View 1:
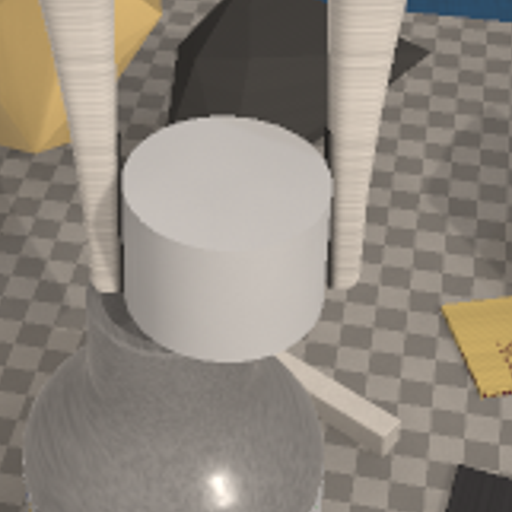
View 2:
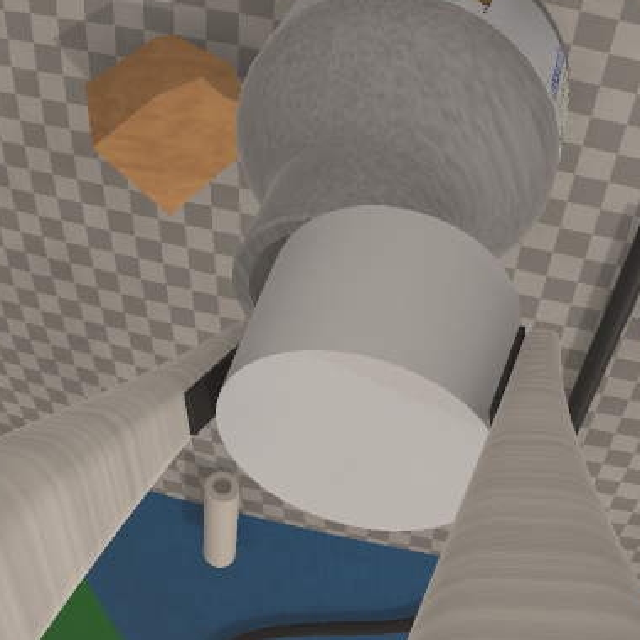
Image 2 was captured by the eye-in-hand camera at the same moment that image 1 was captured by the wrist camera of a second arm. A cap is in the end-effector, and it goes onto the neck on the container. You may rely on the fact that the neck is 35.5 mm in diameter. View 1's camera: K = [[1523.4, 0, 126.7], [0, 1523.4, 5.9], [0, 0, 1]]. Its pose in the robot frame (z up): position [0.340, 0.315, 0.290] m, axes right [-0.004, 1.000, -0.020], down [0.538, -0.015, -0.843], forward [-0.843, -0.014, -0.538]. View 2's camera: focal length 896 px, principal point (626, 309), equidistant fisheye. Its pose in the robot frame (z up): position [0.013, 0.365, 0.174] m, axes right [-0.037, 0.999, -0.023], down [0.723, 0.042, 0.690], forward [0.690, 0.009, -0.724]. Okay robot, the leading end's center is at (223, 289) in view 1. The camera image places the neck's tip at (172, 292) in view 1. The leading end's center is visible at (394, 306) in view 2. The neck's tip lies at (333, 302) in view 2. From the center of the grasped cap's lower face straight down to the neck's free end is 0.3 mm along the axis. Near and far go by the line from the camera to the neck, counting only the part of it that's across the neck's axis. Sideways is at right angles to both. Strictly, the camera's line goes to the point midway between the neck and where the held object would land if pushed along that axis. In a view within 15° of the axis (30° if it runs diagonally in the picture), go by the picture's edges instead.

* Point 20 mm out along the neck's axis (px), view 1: (171, 216)
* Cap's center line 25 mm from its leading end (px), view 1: (226, 195)
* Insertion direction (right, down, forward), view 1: [0.02, 0.84, 0.54]
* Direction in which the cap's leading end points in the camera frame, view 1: [0.01, 0.84, 0.54]
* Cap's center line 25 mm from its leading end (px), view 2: (360, 430)
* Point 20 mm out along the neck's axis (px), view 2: (300, 396)
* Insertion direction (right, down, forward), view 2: [0.02, -0.69, 0.72]
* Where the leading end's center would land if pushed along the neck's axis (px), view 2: (395, 304)
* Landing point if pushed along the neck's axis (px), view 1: (223, 290)
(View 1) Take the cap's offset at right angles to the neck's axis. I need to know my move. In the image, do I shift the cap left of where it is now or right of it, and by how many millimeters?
Left of it, 10.5 mm
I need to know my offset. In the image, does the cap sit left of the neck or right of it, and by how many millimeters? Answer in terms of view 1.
Right of it, 10.5 mm
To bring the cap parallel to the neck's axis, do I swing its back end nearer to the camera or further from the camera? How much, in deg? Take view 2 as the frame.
0 degrees
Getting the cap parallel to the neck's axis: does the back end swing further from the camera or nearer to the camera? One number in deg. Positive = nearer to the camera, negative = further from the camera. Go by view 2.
0
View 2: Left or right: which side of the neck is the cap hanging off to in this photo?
right
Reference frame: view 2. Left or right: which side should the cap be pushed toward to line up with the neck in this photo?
left
